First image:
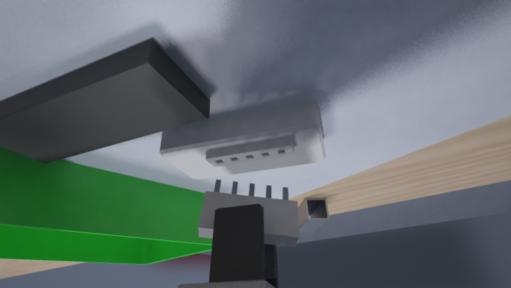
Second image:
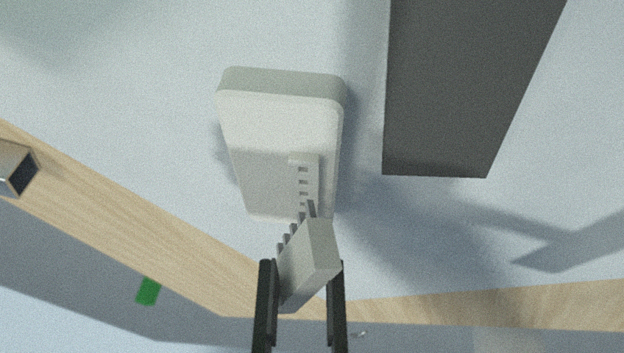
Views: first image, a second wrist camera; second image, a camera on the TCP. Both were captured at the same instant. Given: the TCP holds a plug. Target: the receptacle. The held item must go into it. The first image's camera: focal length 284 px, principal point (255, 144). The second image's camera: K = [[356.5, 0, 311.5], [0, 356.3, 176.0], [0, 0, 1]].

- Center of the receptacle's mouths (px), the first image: (249, 157)
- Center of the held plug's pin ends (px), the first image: (252, 184)
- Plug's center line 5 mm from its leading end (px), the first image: (251, 193)
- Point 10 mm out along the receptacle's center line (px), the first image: (250, 176)
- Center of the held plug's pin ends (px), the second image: (292, 224)
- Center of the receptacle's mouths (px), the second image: (304, 194)
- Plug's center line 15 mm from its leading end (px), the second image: (298, 262)
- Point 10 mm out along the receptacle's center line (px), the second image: (300, 216)
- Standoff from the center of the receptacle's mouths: 14 mm
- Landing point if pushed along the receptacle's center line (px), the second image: (298, 194)
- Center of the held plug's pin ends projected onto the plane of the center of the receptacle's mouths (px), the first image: (251, 158)

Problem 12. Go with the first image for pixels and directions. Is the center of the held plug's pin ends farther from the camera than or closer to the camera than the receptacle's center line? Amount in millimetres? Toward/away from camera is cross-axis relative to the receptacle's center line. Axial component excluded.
2 mm farther

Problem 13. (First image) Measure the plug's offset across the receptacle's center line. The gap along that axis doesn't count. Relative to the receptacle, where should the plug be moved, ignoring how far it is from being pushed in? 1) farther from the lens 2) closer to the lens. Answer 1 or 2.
2

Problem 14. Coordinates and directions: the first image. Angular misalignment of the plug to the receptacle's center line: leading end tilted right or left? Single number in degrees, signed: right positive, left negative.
+4.9

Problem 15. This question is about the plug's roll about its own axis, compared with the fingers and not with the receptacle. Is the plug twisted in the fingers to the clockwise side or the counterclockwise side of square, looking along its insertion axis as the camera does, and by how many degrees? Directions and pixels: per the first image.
the clockwise side, 22.5 degrees

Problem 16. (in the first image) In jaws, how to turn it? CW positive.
-22.5°

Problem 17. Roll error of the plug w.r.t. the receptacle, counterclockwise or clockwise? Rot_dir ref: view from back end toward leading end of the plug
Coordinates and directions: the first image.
Clockwise

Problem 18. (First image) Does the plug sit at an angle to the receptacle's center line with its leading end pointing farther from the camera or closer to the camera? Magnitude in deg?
16.5° farther

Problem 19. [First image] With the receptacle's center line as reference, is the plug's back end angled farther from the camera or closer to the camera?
Closer

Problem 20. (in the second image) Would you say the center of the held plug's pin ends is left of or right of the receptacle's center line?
Left
